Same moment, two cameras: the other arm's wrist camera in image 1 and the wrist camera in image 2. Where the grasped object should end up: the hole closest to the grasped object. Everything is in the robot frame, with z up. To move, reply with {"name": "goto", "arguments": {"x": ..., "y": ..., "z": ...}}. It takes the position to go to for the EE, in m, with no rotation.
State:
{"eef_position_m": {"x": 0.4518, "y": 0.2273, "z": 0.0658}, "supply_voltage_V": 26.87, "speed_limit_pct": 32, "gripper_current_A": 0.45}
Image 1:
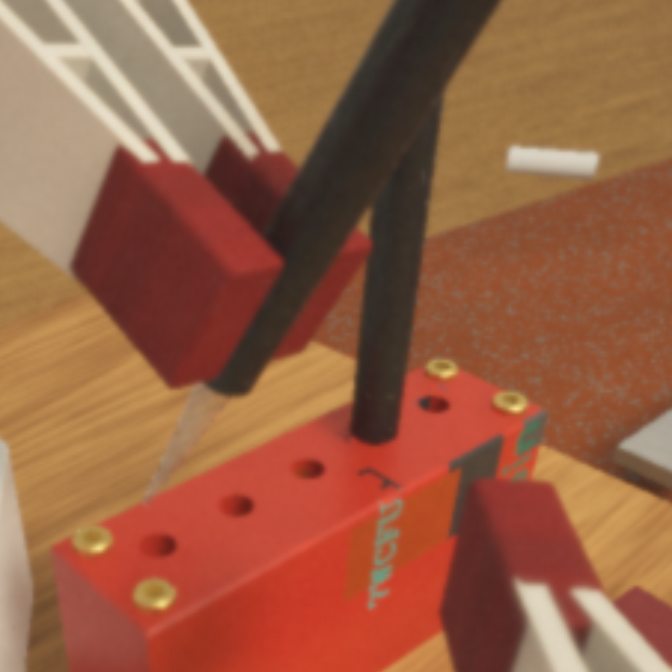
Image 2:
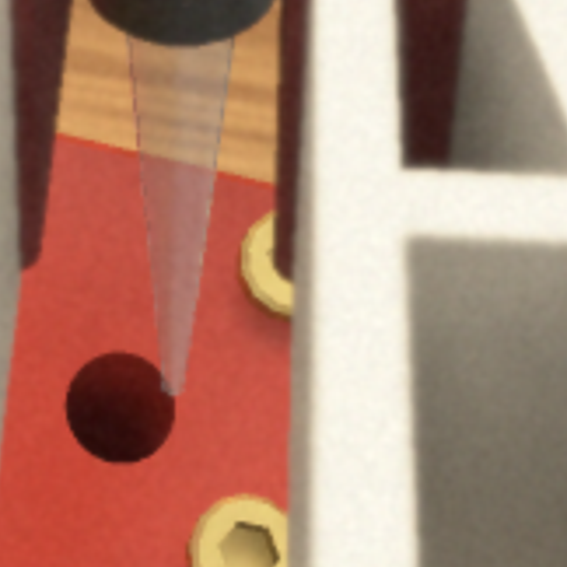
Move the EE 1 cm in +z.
{"name": "goto", "arguments": {"x": 0.4518, "y": 0.2273, "z": 0.0758}}
